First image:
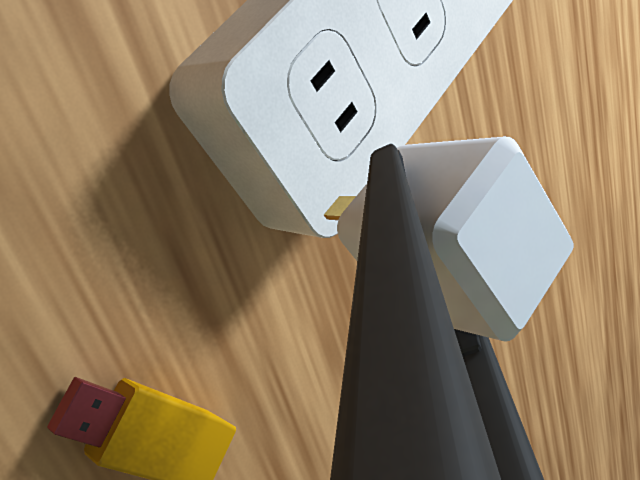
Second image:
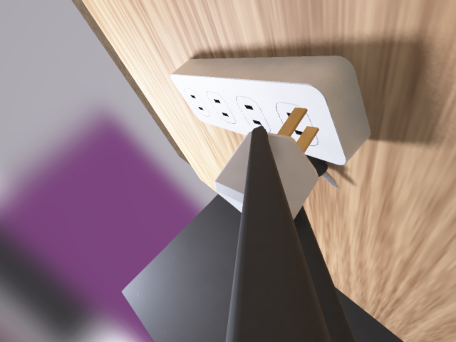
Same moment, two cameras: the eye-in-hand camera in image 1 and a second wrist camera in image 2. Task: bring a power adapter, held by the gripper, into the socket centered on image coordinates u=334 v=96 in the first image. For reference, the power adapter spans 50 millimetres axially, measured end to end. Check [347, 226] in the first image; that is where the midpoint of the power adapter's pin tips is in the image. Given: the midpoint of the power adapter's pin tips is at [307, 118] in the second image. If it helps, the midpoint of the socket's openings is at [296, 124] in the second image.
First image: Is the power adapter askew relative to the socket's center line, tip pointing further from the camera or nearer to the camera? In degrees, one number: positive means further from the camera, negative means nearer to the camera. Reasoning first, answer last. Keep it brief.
If it were straight, the power adapter would be seen about 47° from end-on
It's seen about 37° from end-on
Its tail end leans 47 - 37 = 10° nearer to the camera, so its tip points further from the camera
Final answer: +10
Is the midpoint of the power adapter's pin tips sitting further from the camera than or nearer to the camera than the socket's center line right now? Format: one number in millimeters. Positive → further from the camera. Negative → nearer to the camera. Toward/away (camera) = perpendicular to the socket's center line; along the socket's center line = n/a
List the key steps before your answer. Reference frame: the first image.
The first image: tip at [347, 226], socket at [334, 96]
The second image: tip at [307, 118], socket at [296, 124]
Let g be the gap along the axis, d the offset away from the first image's camera, and s the offset downward in the first image
s ≈ 30.9 mm
In the first image it looks 1.8 mm out along the axis: 0.71 g + 0.7 d - 0.1 s = 1.8
In the second image it looks 1.4 mm across the axis (right is positive): -0.99 d - 0.1 s = 1.4
Solving: g = 11.4 mm, d = -4.5 mm
Final answer: -4.5
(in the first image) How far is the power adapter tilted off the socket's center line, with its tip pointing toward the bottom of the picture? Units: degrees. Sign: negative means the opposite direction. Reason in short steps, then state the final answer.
Tip at [347, 226]
30 mm back along its center line: [438, 234]
If it were straight, that would be at [454, 243]
The difference has a component of 9.9 px toward the top of the picture
At about 4.99 px/mm, that's 9.9 / 4.99 = 2.0 mm
Its tail end leans asin(2.0 / 30) = 4° that way, so its tip points toward the bottom of the picture
Final answer: +4
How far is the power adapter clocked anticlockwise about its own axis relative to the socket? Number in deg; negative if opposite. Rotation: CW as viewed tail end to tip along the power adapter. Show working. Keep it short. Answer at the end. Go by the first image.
Across its tip, its midline runs from [339, 236] to [355, 217]
Matched to the socket, that would run from [339, 236] to [355, 217]
So it's rolled about 0°
Final answer: 0
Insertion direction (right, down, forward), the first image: [-0.69, -0.13, 0.71]
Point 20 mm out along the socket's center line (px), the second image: [273, 148]
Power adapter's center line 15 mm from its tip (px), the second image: [290, 144]
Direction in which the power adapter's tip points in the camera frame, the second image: [0.56, -0.81, 0.20]
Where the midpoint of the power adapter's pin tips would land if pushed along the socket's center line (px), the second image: [323, 101]
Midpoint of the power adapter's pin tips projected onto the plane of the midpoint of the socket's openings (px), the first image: [314, 221]
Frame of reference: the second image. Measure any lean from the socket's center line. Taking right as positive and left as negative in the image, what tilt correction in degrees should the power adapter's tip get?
10°
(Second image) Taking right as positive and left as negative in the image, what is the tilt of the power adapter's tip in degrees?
-10°
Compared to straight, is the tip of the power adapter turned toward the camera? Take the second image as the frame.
Yes
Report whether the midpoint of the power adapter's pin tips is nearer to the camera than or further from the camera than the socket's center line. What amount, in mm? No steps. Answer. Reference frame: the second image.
31.2 mm nearer
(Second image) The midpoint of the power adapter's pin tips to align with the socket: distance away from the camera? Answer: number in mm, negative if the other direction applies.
+31.2
